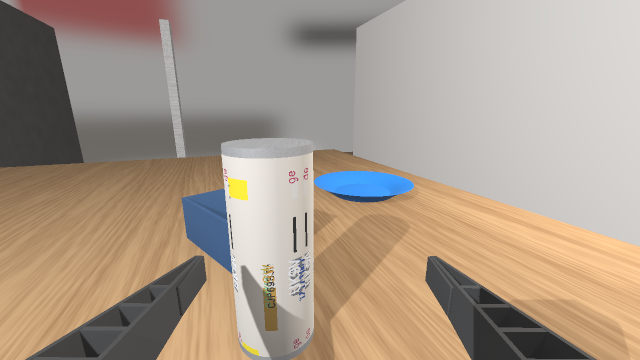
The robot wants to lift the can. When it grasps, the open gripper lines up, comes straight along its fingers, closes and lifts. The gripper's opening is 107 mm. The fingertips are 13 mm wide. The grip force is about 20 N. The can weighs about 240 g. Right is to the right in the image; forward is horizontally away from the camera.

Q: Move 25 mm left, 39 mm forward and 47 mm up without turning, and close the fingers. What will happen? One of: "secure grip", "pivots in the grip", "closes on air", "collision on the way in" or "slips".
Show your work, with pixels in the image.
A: Open fingertips: [180, 158] and [365, 158]
Their height above the table: 126 mm
Way in: clear.
The fingers overlap it by 21 mm from their tips.
Width at the pads: 51 mm
Once gripped, the pads press on it about 15° from head-on.
Weight: about 240 g
Center of mass: [273, 245]
The pads can hold that.
Answer: secure grip

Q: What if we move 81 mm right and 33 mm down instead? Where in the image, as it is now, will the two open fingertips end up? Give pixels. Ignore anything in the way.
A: [369, 323] and [577, 324]

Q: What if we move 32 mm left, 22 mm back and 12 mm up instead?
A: [98, 271] and [370, 272]

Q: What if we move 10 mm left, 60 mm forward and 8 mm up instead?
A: [225, 209] and [380, 209]

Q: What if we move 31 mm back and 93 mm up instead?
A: [127, 42] and [499, 42]

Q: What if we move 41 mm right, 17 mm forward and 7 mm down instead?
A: [294, 261] and [487, 262]

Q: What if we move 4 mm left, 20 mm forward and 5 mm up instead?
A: [211, 239] and [406, 239]

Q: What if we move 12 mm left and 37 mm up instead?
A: [169, 195] and [407, 195]

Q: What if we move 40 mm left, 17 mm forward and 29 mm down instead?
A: [153, 296] and [340, 296]
